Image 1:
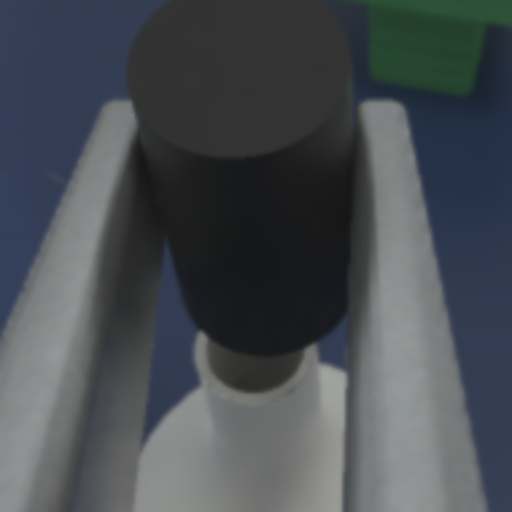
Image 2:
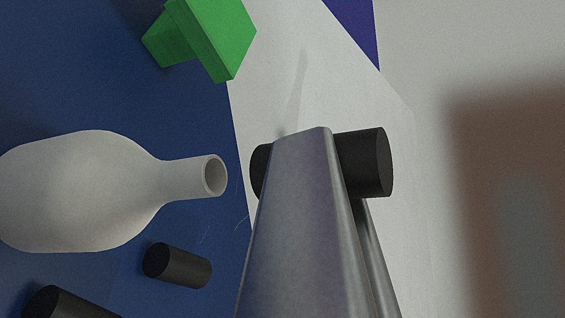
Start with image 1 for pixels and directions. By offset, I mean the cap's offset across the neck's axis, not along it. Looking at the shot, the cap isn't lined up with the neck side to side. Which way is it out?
Right
